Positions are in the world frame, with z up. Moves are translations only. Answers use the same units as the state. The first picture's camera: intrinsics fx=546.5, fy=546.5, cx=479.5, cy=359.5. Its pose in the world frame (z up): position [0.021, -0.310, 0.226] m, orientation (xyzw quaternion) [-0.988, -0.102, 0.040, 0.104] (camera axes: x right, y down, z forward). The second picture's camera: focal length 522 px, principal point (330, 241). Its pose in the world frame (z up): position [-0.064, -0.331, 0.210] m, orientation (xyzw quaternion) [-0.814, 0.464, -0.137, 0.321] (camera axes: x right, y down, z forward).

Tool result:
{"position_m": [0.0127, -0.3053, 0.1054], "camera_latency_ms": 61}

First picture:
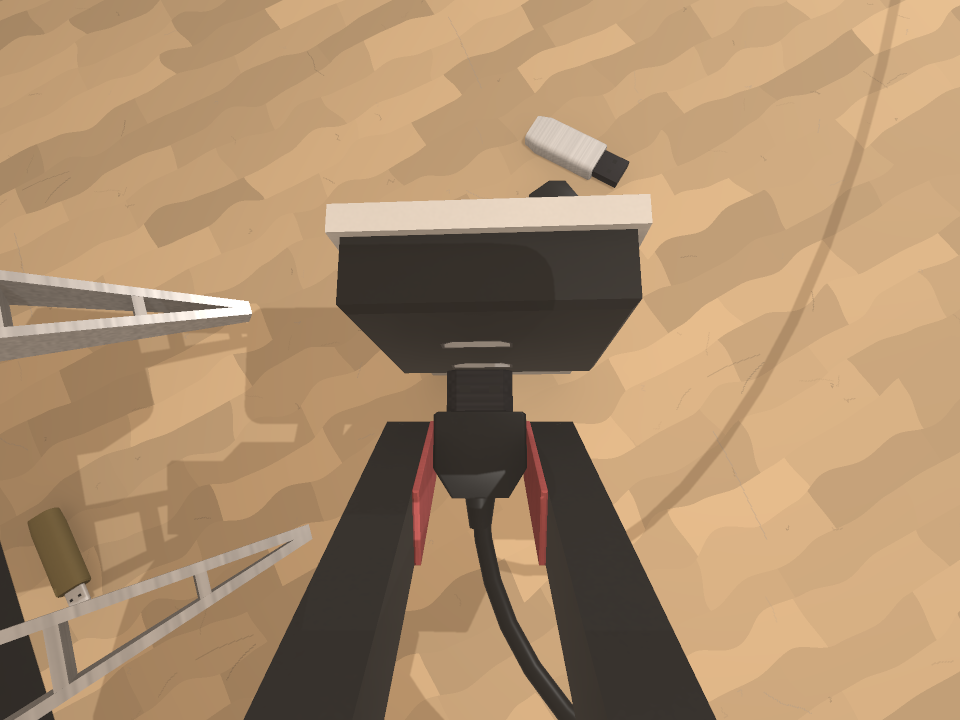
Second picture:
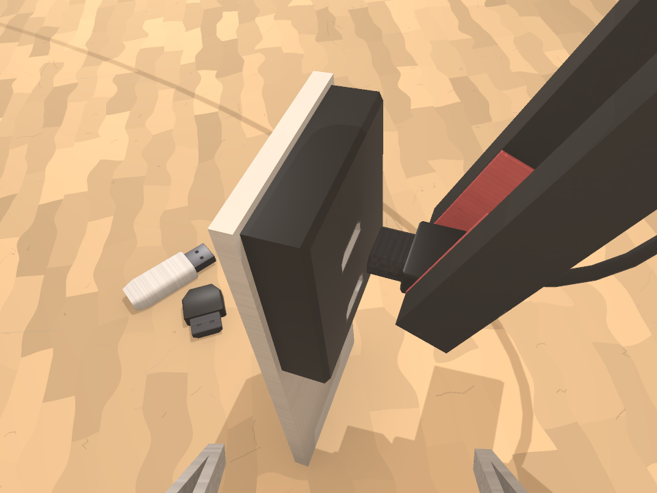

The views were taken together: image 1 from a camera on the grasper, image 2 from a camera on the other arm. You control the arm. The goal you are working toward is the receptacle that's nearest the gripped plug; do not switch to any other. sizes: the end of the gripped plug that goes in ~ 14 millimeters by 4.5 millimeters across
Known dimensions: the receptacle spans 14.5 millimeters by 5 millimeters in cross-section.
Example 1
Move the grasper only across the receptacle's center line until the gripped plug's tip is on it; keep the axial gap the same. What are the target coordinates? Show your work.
Now at [0.0127, -0.3053, 0.1054]
Move by [-0.0007, -0.0001, -0.0004]
x: 0.0127 - 0.0007 = 0.0120
y: -0.3053 - 0.0001 = -0.3054
z: 0.1054 - 0.0004 = 0.1050
=> [0.0120, -0.3054, 0.1050]
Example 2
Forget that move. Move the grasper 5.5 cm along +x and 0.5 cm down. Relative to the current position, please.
[0.0550, 0.0000, -0.0050]
